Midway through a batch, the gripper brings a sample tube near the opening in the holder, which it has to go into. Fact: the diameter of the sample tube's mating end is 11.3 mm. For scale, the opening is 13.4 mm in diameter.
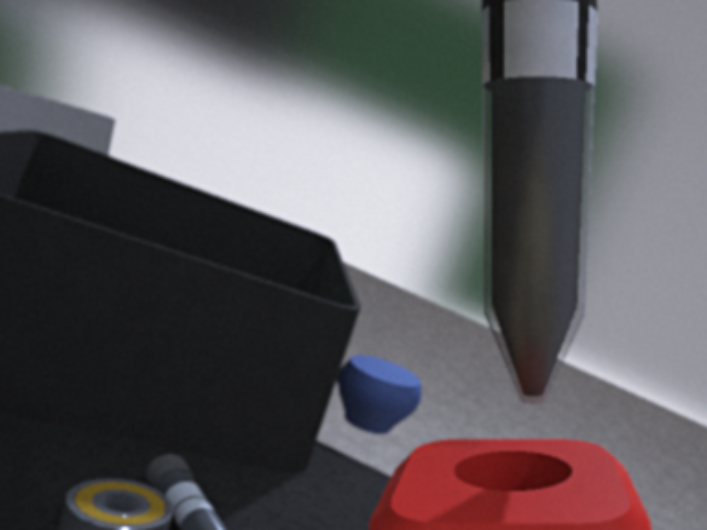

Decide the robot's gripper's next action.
Shift the sample tube 2.2 mm to the left and 5.0 mm toward the viewer. Then slide it straight in.
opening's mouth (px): (513, 469)
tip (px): (533, 400)
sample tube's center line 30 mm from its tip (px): (537, 118)
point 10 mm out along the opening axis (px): (513, 382)
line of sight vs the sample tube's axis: 75°
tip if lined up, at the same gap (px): (513, 411)
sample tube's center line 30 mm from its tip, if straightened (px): (536, 119)
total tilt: 1°
